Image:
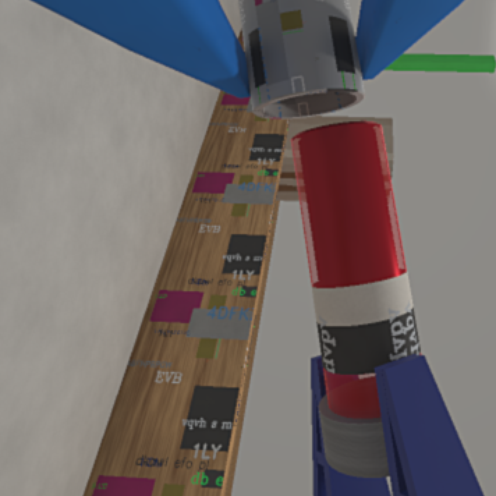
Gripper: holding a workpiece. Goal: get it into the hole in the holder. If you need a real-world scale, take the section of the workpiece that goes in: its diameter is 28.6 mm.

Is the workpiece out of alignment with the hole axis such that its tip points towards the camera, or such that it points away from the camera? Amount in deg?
0.0°
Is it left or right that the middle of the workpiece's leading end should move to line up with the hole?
Left
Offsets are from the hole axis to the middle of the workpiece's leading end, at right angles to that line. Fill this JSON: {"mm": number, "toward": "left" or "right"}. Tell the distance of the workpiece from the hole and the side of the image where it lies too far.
{"mm": 6.9, "toward": "right"}
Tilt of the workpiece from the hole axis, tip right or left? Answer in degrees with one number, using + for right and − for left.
0.0
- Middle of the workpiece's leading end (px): (335,130)
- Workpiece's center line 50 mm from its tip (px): (361,295)
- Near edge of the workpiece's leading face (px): (335,123)
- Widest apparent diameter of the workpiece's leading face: 83 px
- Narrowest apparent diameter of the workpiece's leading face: 13 px
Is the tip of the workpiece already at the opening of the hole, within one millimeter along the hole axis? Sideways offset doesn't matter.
No
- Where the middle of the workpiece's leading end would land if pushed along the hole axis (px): (331,104)
